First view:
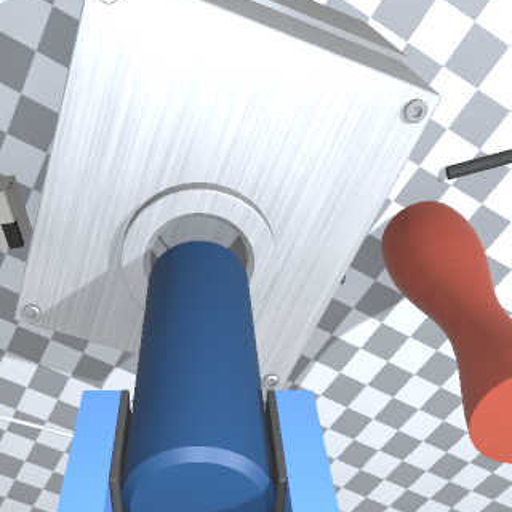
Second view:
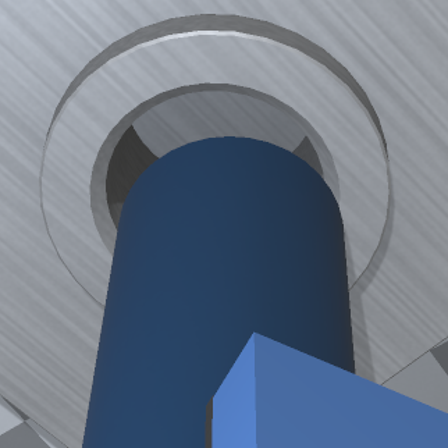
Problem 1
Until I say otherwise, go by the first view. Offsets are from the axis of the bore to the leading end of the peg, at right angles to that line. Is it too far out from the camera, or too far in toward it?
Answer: Too far out from the camera, 2.7 mm.
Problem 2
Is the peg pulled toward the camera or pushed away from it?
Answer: pushed
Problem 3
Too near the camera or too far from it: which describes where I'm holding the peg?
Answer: Too far from it.
